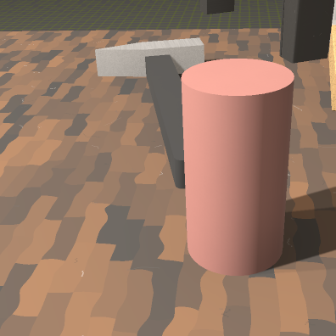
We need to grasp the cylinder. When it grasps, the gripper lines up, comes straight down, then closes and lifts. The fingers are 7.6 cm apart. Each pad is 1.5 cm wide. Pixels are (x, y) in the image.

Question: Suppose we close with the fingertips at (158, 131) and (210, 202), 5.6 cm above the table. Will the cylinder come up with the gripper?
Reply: No.
